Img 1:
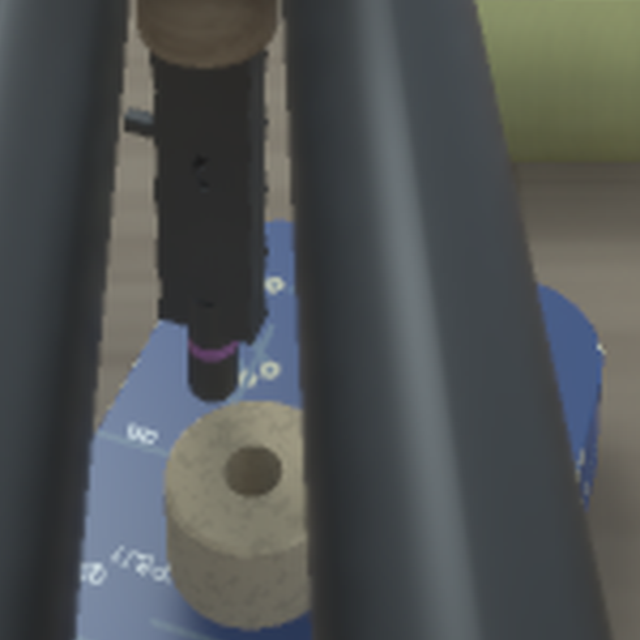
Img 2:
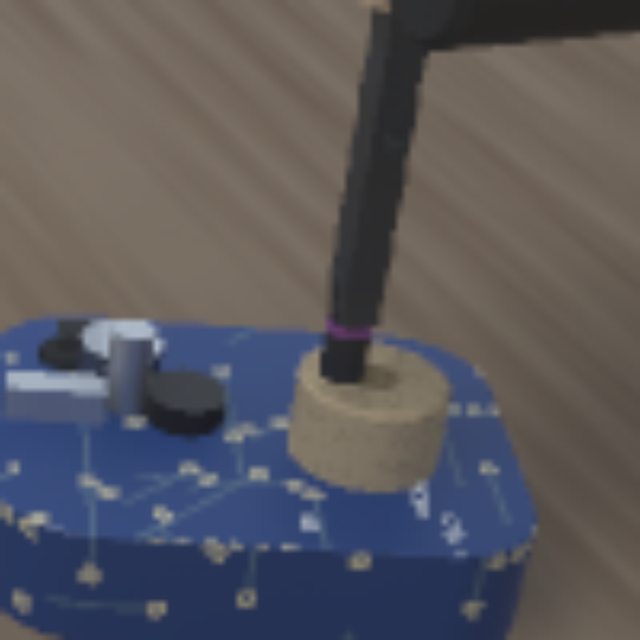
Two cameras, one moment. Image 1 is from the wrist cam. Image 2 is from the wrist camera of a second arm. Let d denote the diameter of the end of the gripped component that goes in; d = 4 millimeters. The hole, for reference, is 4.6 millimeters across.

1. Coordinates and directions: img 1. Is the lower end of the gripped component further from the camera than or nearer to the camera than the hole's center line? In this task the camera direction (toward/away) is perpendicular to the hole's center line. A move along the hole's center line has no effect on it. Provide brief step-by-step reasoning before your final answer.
Img 1: tip at (213, 383), hole at (253, 470)
Img 2: tip at (341, 374), hole at (375, 376)
Let g be the gap along the axis, d the offset away from img 1's camera, and s the offset to the right in img 1
s ≈ -2.9 mm
In img 1 it looks 6.3 mm out along the axis: 0.65 g + 0.76 d + 0.01 s = 6.3
In img 2 it looks -0.3 mm out along the axis: 0.88 g - 0.29 d + 0.38 s = -0.3
Solving: g = 2.9 mm, d = 5.9 mm
=> further
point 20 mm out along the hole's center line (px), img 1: (248, 269)
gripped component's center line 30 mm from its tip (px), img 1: (209, 75)
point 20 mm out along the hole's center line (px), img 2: (414, 174)
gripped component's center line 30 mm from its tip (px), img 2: (396, 50)
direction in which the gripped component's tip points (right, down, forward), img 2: [-0.08, 0.85, 0.53]
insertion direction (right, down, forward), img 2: [-0.09, 0.84, 0.54]
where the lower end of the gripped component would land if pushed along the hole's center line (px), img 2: (336, 402)
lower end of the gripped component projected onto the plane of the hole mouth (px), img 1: (214, 409)

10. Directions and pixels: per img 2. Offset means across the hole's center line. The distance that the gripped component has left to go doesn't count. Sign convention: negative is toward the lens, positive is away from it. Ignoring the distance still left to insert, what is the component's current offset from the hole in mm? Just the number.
-5.9

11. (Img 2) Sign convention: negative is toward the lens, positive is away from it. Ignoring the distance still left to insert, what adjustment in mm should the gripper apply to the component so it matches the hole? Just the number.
5.9
